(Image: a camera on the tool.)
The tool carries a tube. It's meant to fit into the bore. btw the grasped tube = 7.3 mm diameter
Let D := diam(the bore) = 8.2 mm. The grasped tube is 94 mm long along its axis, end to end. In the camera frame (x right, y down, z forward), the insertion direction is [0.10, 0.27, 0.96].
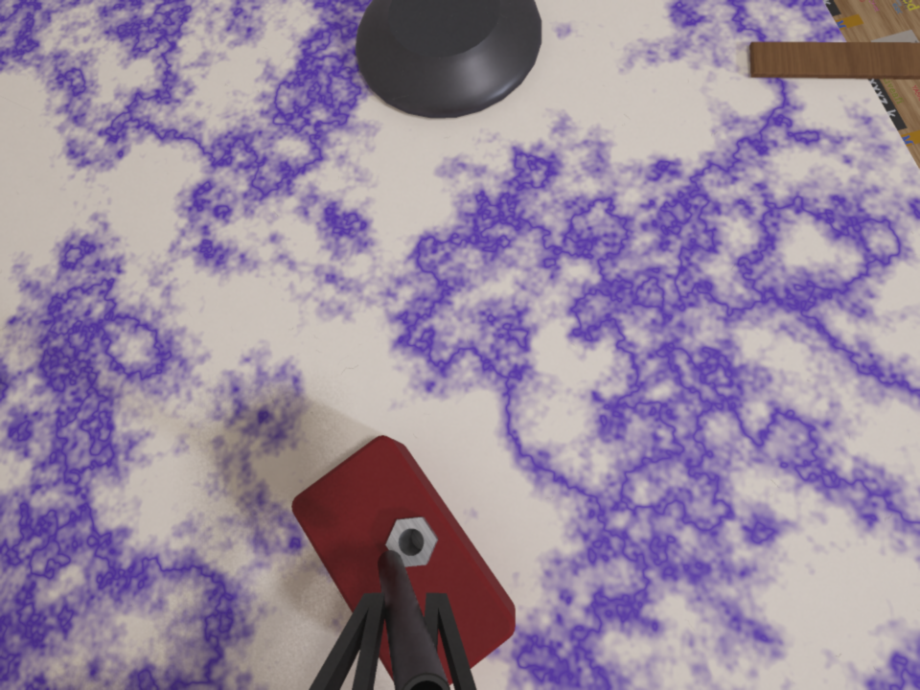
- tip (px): (390, 563)
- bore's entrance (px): (411, 542)
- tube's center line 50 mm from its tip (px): (401, 609)
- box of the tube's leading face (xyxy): [377, 550, 402, 576]
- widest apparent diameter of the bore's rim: 28 px
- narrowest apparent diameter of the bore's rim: 25 px
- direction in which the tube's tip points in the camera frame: [-0.17, 0.19, 0.97]
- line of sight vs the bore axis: 11°
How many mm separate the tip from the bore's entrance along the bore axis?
Hard to tell when looking along the axis: about 5 to 24 mm. A look from the side would help.
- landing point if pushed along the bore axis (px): (396, 559)
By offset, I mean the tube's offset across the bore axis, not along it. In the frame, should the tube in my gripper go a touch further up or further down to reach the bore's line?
up
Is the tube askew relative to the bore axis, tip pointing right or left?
left
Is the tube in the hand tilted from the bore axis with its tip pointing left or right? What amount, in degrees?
left, 16°
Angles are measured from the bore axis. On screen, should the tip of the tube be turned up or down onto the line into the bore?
down
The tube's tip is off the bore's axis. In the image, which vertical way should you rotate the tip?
Down
